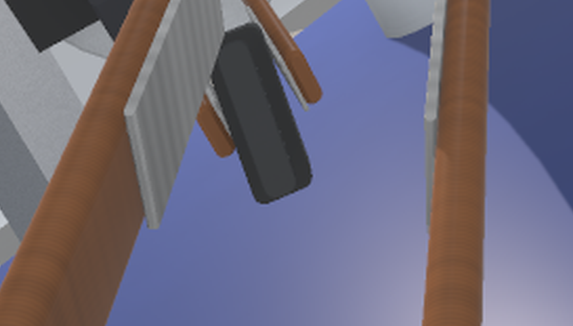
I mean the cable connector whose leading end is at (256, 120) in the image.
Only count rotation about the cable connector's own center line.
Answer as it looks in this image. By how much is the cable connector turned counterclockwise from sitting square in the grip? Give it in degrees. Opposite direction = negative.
-8.8
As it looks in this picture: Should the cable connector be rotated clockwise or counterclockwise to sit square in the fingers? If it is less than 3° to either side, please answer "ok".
counterclockwise
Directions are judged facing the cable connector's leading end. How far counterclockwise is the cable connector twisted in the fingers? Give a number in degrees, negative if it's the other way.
-8.8
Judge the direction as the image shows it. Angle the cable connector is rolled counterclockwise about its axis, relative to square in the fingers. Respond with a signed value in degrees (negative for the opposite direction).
-8.8
